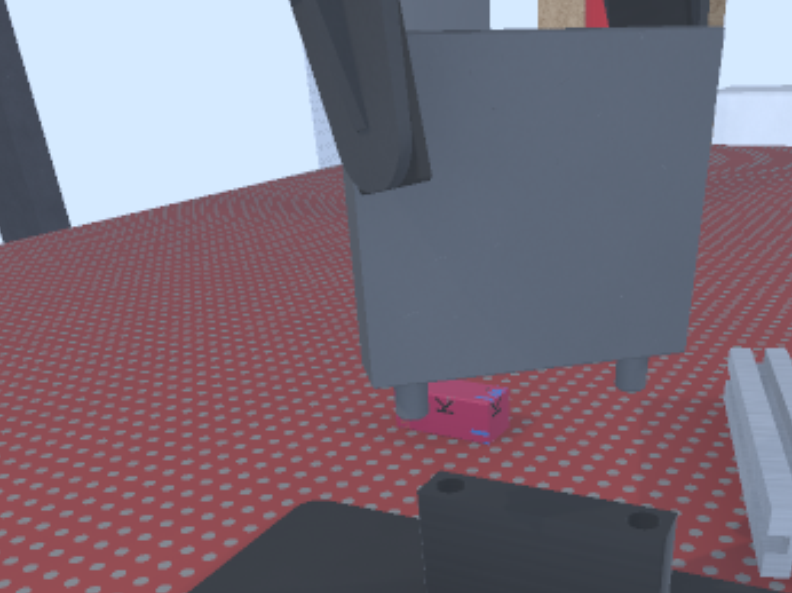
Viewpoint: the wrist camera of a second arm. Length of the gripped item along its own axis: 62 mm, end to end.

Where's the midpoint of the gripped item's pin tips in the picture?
(524,401)
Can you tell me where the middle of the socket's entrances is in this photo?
(542,502)
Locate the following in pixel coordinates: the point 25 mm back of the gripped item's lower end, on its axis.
(526,270)
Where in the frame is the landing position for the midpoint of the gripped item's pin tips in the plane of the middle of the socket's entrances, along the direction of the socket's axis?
(526,514)
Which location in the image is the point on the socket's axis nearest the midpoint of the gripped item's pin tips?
(542,390)
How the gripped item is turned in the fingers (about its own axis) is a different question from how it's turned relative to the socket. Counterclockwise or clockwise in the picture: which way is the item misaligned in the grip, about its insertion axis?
clockwise
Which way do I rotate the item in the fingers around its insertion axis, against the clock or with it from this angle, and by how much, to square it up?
Against the clock, 25.2°
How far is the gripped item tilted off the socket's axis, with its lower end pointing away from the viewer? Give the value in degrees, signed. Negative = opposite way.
0.5
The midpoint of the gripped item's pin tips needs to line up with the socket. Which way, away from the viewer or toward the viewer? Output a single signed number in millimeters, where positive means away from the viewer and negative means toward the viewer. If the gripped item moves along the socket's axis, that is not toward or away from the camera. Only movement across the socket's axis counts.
5.3
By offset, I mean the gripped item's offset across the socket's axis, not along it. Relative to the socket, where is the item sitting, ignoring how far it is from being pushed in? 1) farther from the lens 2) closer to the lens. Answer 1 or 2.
2
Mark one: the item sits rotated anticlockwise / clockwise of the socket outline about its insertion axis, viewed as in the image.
anticlockwise
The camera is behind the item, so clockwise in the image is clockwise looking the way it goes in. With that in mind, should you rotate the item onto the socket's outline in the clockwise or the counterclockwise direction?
Rotate it in the clockwise direction.
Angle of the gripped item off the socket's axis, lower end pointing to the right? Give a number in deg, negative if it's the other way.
-1.3
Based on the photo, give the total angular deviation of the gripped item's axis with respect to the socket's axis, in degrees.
1.4
